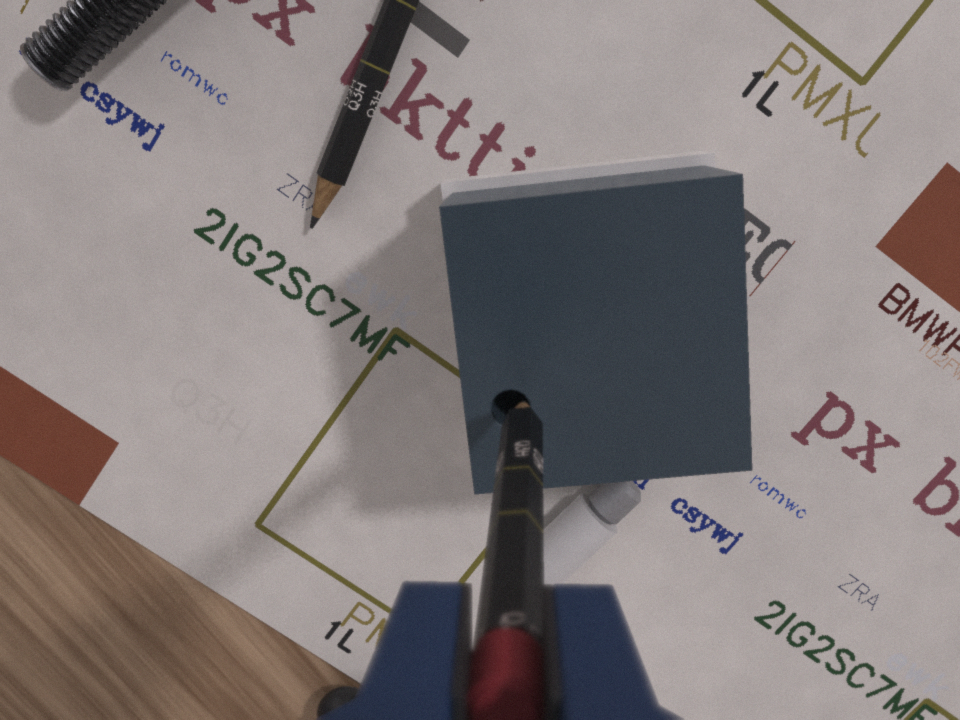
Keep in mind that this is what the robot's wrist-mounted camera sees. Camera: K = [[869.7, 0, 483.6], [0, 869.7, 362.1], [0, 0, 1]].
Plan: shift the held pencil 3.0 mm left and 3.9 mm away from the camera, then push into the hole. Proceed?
Yes. It's already straight, so go ahead.
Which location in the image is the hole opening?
[510, 409]
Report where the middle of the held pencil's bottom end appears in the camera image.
[523, 402]
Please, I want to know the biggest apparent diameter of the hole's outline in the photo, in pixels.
39
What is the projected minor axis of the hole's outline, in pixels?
37
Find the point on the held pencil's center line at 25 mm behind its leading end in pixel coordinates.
[521, 440]
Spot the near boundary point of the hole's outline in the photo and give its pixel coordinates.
[510, 390]
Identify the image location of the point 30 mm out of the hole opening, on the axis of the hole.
[509, 454]
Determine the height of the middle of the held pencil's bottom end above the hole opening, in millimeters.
6.8
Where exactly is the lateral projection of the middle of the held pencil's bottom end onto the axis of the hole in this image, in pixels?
[510, 418]
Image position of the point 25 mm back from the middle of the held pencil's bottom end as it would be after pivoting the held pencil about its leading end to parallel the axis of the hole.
[524, 440]
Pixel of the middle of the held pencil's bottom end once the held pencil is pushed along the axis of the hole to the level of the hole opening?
[523, 393]
